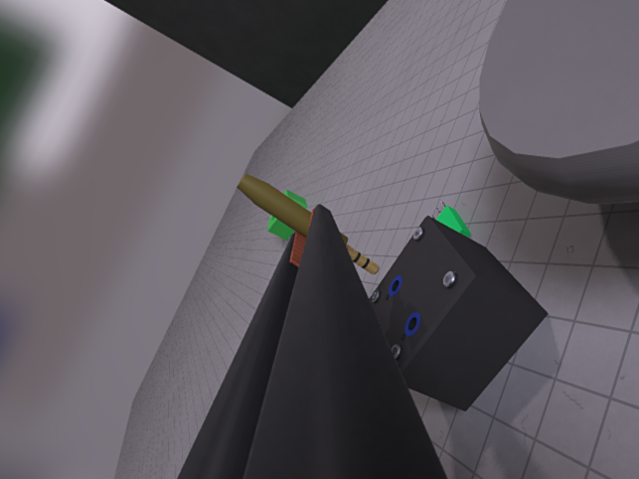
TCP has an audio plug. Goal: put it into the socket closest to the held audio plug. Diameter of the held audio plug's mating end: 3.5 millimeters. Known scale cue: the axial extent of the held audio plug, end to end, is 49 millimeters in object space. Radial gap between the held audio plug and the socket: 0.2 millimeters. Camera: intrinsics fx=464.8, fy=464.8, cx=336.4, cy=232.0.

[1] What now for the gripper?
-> Swing the audio plug's tail end 7.2° down in the image, pivoting on its tip. Move the audio plug 1.6 mm down in the image and 0.5 mm towards the camera. Then guide it straight in.
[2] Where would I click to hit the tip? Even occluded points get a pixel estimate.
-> (376, 270)
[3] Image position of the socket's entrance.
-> (395, 285)
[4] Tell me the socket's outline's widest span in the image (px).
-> 12 px
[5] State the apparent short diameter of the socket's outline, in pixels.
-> 6 px
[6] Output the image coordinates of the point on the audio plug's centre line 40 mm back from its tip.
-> (268, 198)
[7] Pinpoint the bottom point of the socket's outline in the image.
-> (392, 291)
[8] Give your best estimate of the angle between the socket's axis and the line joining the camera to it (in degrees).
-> 63.7°
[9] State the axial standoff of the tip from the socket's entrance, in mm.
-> 7.8 mm
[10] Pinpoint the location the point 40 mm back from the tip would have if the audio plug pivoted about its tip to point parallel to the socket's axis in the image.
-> (259, 213)
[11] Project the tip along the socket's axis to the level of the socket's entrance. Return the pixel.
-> (397, 280)
